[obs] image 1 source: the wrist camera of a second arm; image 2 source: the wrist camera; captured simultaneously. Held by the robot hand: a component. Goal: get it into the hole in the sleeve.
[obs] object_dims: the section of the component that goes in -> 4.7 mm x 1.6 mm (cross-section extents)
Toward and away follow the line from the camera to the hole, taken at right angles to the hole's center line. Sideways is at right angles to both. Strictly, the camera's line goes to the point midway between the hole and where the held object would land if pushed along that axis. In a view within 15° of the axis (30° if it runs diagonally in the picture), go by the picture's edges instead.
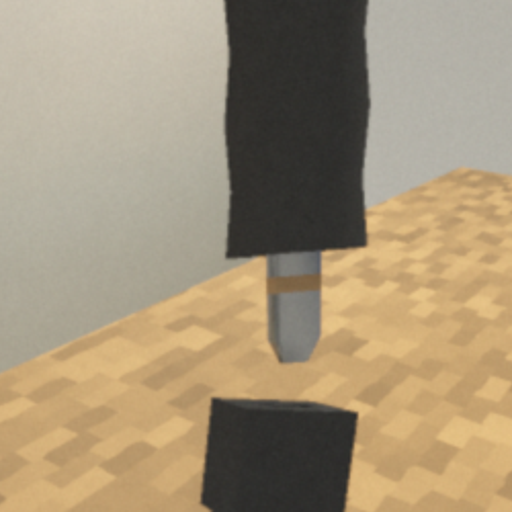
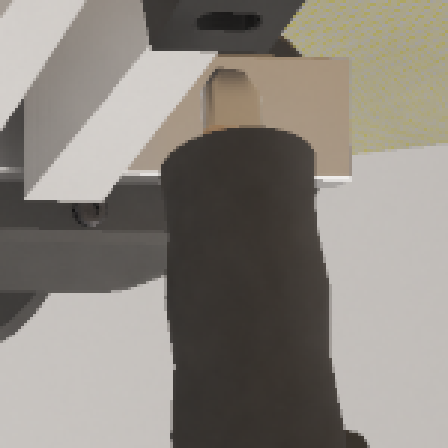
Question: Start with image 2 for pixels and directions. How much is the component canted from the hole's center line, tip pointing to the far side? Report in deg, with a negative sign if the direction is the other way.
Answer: 4.0
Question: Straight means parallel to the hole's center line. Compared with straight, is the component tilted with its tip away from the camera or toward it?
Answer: It's tilted with its tip away from the camera.
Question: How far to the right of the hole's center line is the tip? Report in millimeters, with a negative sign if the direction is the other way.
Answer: -1
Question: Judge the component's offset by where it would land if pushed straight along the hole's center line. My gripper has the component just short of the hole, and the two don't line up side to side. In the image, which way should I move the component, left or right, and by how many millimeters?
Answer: Right, 1 mm
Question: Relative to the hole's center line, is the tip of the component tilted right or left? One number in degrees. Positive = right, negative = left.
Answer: 5.4
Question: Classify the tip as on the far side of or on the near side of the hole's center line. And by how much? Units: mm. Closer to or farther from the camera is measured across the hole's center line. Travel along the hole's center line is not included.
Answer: far side, 1 mm
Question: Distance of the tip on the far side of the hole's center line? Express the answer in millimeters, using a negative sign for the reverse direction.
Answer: 1
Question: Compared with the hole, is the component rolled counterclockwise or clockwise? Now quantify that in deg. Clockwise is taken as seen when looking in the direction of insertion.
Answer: 0.0°
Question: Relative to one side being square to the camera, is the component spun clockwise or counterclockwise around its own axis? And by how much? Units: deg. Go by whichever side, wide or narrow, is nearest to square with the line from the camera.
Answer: clockwise, 27.3°
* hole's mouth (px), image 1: (281, 404)
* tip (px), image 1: (293, 362)
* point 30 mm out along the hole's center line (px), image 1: (323, 60)
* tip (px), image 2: (228, 72)
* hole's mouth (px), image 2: (227, 23)
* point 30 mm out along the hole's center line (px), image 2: (298, 350)
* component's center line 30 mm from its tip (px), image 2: (253, 403)
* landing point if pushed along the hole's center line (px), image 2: (220, 33)
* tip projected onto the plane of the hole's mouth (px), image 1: (288, 406)
